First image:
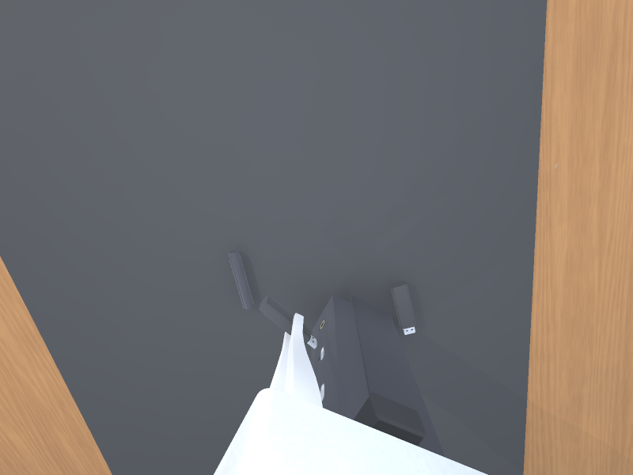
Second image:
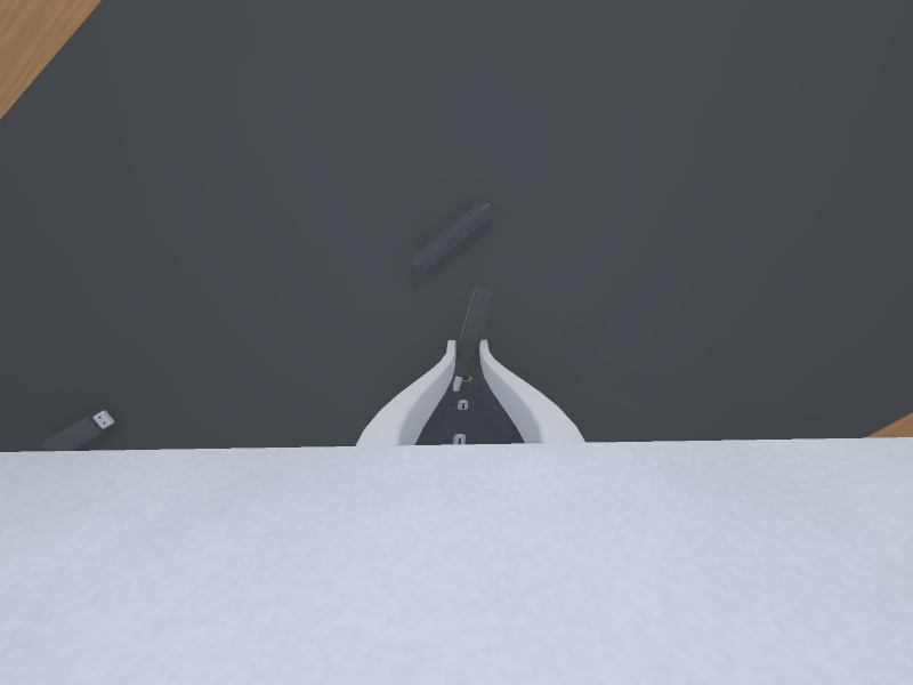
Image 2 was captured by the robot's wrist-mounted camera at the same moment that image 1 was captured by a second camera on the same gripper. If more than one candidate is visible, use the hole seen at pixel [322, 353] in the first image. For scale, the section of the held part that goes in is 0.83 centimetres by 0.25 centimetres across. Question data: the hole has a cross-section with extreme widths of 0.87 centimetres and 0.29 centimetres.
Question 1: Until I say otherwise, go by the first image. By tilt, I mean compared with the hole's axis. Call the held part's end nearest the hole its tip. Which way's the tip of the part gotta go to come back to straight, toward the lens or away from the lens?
Toward

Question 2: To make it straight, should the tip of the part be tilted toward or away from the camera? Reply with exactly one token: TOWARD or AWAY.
TOWARD

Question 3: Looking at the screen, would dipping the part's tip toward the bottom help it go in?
No

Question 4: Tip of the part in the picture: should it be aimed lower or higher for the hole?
higher

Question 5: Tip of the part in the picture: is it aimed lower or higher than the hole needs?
lower

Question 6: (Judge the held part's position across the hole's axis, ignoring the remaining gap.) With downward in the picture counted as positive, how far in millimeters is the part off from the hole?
-3.2 mm

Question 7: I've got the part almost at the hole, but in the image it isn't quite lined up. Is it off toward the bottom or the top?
top

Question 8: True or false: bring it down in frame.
True

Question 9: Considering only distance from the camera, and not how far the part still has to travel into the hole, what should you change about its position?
Move it closer to the camera

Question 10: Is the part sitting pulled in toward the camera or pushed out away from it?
Pushed out away from the camera, 10.3 mm.

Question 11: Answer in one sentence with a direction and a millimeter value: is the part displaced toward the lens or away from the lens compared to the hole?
It is displaced 10.3 mm away from the lens.
